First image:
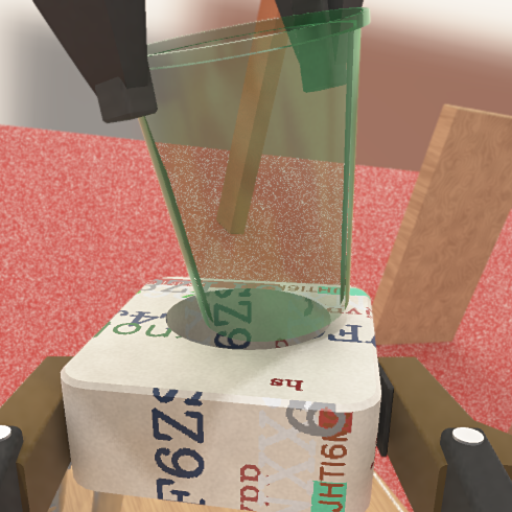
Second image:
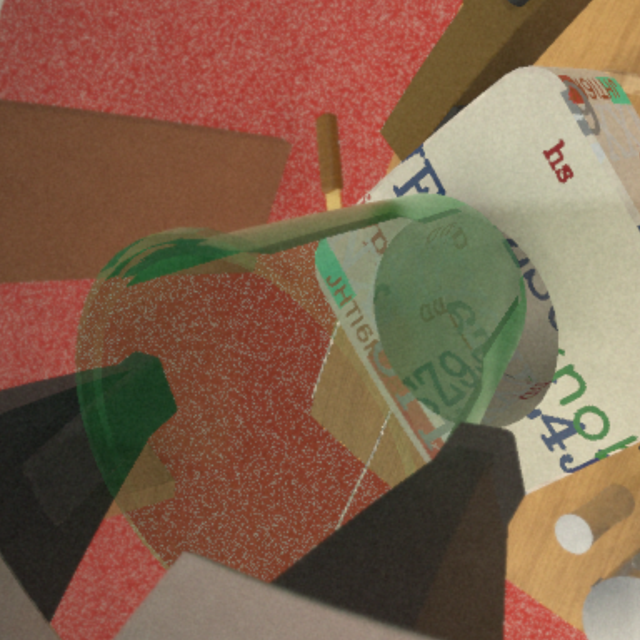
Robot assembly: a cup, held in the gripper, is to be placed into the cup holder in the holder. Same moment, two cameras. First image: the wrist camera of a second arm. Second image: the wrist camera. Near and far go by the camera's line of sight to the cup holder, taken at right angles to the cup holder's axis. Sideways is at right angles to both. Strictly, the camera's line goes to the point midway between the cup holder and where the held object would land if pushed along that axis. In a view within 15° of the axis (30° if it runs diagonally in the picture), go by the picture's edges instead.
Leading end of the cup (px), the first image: (274, 301)
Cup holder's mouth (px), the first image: (247, 315)
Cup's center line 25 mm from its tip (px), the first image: (259, 192)
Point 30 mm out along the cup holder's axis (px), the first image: (248, 181)
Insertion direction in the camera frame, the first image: [0.01, 0.93, 0.37]
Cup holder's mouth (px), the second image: (458, 325)
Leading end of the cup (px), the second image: (431, 294)
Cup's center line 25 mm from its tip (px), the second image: (357, 354)
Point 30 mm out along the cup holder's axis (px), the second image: (341, 395)
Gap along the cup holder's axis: 4.2 mm
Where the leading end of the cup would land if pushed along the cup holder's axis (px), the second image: (446, 287)
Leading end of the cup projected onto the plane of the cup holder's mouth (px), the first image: (274, 319)
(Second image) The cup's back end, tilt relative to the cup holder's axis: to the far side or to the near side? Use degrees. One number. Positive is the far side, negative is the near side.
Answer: -9.7
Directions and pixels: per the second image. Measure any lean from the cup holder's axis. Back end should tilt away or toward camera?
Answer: away
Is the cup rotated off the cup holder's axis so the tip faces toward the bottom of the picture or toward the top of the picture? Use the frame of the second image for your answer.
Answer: Up
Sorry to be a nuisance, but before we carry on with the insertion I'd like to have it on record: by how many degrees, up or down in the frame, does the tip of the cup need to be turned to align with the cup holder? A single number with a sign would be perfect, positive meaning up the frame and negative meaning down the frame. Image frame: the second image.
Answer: -6.3°
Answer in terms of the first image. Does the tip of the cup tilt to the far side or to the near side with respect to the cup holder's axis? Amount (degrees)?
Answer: Far side, 8.0 degrees
